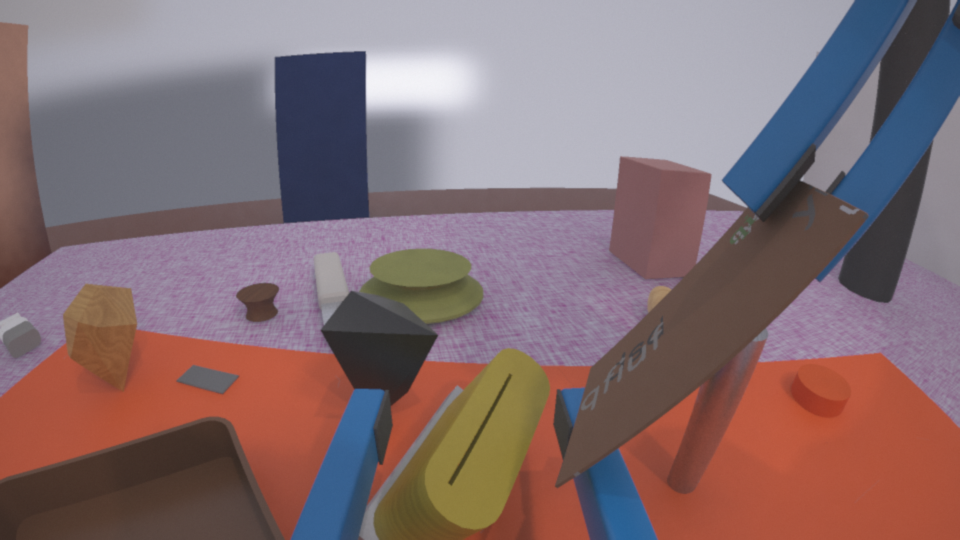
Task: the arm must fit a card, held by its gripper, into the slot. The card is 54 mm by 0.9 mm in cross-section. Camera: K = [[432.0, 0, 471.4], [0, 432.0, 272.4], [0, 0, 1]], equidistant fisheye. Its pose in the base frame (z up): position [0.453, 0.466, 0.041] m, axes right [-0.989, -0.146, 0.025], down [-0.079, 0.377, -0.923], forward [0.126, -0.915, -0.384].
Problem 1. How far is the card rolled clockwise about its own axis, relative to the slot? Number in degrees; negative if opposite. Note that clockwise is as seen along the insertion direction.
+1
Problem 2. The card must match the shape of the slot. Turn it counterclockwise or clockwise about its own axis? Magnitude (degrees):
1 deg counterclockwise
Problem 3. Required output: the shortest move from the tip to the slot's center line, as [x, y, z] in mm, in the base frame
[15.0, -2.8, 9.6]
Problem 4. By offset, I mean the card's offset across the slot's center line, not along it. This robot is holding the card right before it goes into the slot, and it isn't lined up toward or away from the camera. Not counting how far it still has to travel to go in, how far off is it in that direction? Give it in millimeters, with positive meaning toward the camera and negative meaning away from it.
-6.3 mm
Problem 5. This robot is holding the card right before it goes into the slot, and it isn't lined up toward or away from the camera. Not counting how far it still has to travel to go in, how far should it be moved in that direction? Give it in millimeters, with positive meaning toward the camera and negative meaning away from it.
+6.3 mm
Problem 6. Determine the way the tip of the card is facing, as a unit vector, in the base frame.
[0.52, -0.12, -0.85]
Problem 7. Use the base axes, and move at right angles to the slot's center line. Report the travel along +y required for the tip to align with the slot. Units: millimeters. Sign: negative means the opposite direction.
-2.8
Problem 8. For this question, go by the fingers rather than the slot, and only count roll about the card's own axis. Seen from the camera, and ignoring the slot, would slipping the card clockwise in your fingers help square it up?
Yes
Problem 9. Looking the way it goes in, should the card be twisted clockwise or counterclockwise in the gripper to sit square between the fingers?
It should be twisted clockwise in the gripper.
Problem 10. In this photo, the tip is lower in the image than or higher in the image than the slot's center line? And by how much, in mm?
16.9 mm lower
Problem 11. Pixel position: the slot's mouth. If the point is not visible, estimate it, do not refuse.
(485,421)
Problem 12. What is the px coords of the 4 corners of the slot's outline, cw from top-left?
(509,374), (512,376), (453,483), (450,480)
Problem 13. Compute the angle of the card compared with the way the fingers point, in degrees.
0
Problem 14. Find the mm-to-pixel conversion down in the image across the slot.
3.2
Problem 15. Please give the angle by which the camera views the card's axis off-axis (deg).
56
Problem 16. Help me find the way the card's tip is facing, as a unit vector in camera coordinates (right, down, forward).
[-0.52, 0.70, 0.50]
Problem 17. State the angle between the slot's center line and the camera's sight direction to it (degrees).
47
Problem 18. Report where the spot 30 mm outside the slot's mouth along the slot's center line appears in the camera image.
(546,365)
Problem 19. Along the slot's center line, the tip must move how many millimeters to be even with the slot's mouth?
21.7 mm
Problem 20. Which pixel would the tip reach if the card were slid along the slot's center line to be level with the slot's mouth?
(531,453)
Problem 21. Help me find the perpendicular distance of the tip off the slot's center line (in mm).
18.0
